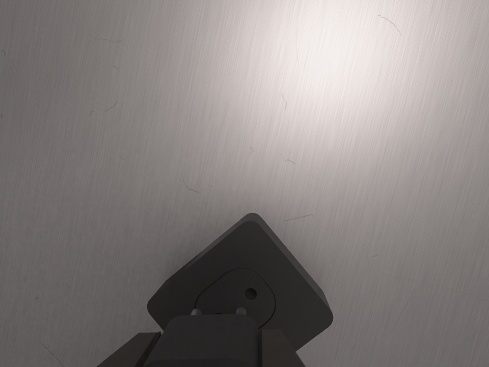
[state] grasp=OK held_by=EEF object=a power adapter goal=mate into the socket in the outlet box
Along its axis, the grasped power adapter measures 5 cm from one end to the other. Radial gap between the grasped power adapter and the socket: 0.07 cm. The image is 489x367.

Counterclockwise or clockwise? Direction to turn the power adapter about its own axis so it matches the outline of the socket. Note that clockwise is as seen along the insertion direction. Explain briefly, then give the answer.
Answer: Across its tip, its midline runs from (191, 313) to (246, 311)
Matched to the socket, that would run from (198, 329) to (239, 295)
So it's rolled about 37° clockwise
Answer: counterclockwise
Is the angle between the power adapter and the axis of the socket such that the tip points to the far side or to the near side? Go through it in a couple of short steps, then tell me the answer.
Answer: If it were straight, the power adapter would be seen about 27° from end-on
It's seen about 25° from end-on
Its rear end leans 27 - 25 = 2° to the near side, so its tip points to the far side
Answer: far side
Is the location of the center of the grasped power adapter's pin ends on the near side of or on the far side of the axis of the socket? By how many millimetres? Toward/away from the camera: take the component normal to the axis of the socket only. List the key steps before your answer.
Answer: Tip at (218, 312), socket at (234, 307)
Gap along the axis ≈ 10.8 mm
Pushed straight in, it lands at (222, 301)
Its miss has a component of 1.8 px to the near side
Scale that way ≈ 2.11 px/mm
Offset = 1.8 / 2.11 = 0.9 mm
Answer: 0.9 mm to the near side
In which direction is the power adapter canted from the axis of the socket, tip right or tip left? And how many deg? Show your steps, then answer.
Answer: Tip at (218, 312)
30 mm back along its center line: (208, 352)
If it were straight, that would be at (205, 355)
The difference has a component of 2.2 px right
At about 3.02 px/mm, that's 2.2 / 3.02 = 0.7 mm
Its rear end leans asin(0.7 / 30) = 1° that way, so its tip points left
Answer: 1° left
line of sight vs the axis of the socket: 26°
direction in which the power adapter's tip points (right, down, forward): [0.05, -0.04, 1.00]
